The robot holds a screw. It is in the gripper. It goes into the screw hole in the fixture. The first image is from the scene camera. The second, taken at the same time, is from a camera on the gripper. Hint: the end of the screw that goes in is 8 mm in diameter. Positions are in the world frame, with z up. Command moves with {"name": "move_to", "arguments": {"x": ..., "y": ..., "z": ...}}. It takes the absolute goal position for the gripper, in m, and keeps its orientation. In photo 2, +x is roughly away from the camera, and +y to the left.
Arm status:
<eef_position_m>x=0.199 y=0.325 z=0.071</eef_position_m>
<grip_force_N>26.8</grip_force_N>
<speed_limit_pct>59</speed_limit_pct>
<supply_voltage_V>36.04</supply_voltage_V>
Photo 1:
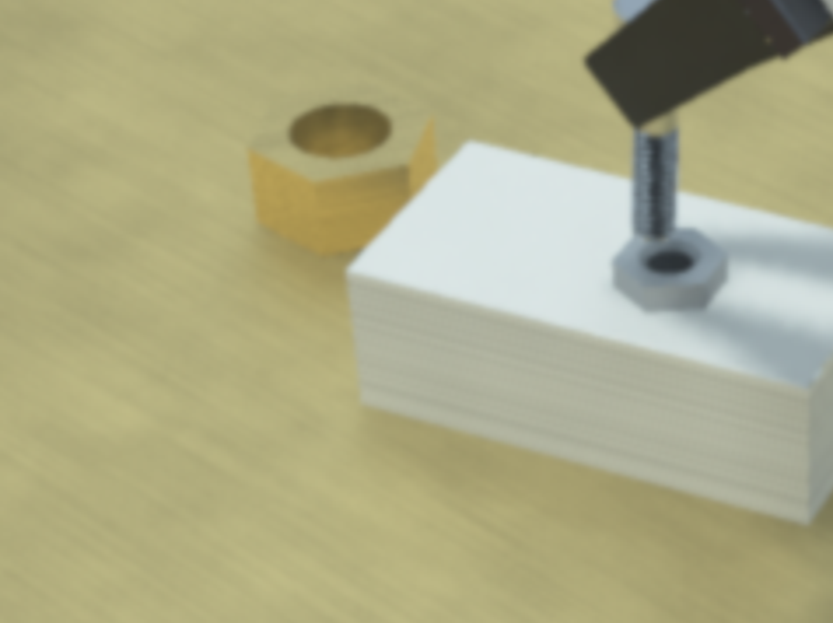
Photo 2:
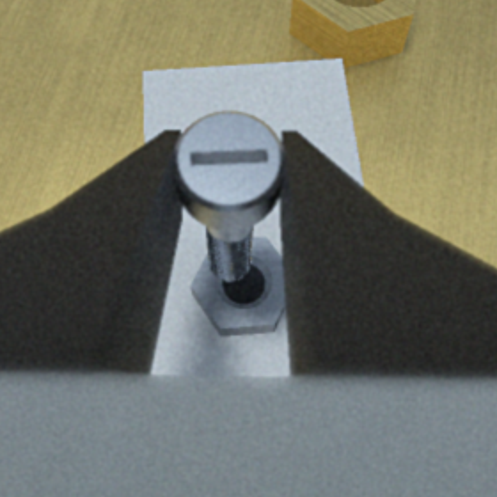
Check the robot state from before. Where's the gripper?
x=0.199 y=0.325 z=0.071

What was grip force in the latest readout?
26.8 N

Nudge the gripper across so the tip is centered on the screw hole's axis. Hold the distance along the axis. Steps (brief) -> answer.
Now at x=0.199 y=0.325 z=0.071
Move by x=-0.002 y=-0.002 z=0.000
x: 0.199 - 0.002 = 0.197
y: 0.325 - 0.002 = 0.323
z: 0.071 + 0.000 = 0.071
So: {"name": "move_to", "arguments": {"x": 0.197, "y": 0.323, "z": 0.071}}
